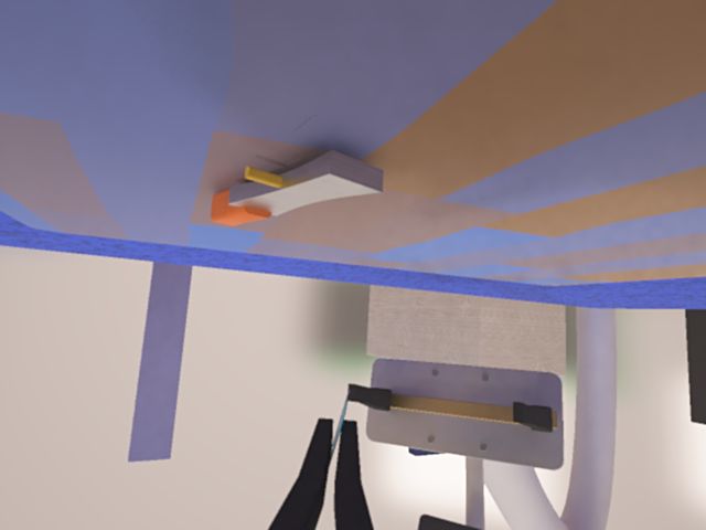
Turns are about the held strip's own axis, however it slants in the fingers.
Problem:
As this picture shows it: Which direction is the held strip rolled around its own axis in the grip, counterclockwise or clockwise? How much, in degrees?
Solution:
clockwise, 14°
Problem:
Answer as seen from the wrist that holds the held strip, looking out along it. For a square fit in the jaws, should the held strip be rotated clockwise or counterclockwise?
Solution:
counterclockwise
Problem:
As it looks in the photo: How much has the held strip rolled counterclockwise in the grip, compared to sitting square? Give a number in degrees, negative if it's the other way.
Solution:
-14
